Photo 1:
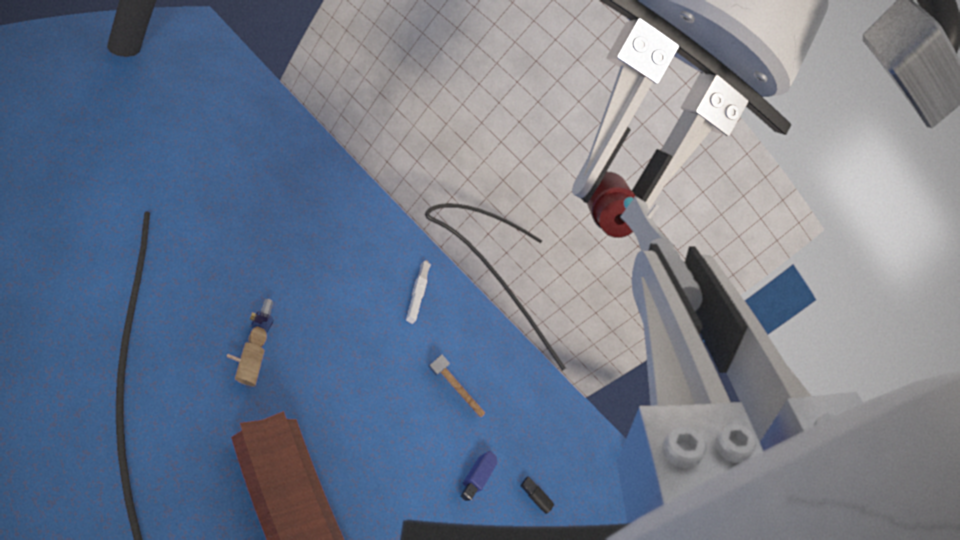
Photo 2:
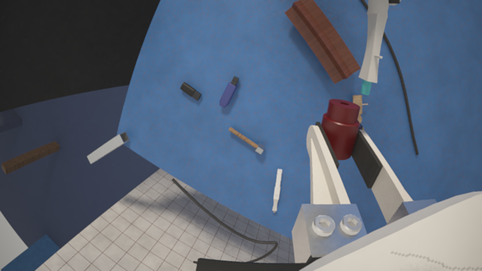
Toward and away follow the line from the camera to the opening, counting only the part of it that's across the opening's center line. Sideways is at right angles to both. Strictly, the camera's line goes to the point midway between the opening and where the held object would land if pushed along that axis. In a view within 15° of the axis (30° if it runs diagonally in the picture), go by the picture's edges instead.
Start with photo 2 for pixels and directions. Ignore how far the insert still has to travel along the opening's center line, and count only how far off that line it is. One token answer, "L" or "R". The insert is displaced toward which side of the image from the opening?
R
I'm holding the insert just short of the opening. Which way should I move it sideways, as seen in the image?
Left.
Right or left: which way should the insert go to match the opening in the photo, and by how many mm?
Left, 7.8 mm
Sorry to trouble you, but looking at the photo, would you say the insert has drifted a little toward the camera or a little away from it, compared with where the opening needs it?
toward
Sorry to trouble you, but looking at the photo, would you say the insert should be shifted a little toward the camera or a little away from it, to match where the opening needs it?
away
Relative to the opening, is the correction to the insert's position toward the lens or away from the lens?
Away from the lens
